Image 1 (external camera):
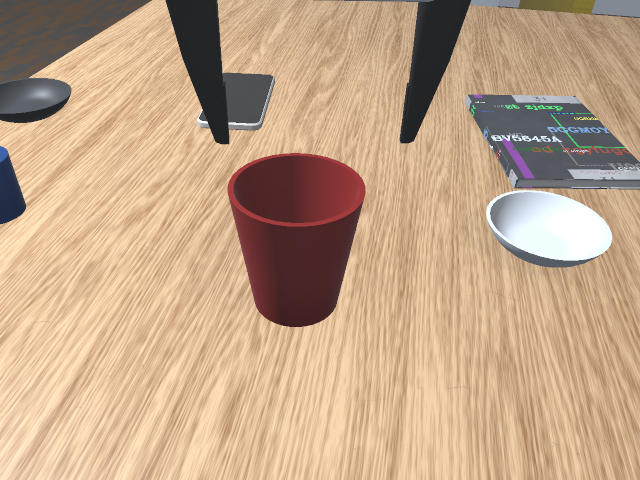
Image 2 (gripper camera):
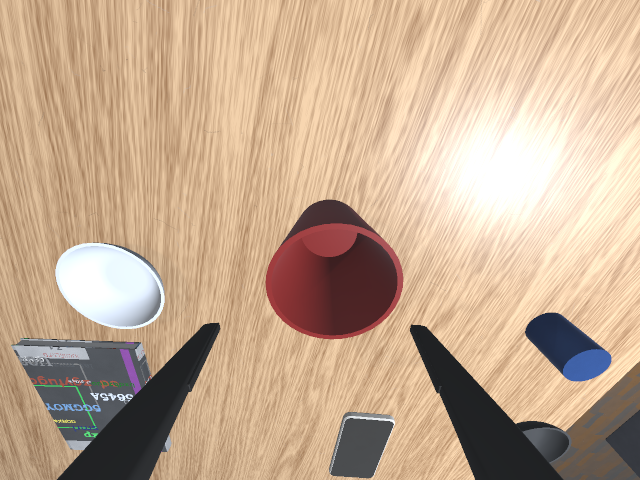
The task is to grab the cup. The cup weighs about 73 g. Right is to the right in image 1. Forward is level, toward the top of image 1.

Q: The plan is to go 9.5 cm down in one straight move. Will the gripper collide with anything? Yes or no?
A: Yes
